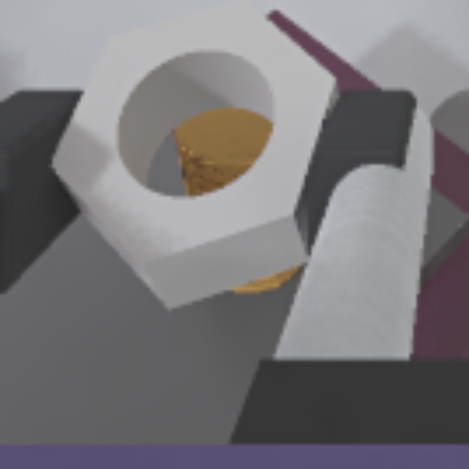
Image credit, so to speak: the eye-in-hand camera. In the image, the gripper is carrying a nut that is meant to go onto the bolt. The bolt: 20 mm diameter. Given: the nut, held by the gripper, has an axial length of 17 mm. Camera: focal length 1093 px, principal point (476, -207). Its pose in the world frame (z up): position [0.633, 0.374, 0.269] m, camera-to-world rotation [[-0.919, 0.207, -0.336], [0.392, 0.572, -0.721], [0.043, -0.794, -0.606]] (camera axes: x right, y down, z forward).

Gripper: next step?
Swing the nut's rear end 5° right and 9° farther from the camera, pivoting on its leading end. Shift the nut 3.9 mm right and 15.1 mm farther from the camera. Then push it straight on.
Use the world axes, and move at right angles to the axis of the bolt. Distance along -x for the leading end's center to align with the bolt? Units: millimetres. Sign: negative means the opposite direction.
5.4
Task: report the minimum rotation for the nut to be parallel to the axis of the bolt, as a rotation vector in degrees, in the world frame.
[9, -6, 0]
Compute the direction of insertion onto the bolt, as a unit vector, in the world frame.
[0.00, 0.00, -1.00]
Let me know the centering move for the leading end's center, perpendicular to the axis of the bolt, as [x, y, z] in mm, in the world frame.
[-5.4, -14.7, 0.0]
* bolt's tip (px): (237, 109)
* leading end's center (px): (219, 174)
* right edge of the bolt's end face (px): (294, 96)
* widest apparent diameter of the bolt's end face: 120 px
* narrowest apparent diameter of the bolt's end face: 94 px
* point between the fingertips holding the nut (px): (214, 148)
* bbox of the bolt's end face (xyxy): [177, 62, 295, 159]
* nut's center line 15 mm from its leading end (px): (199, 127)
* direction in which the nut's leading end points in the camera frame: [0.00, 0.67, 0.74]
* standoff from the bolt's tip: 6.2 mm
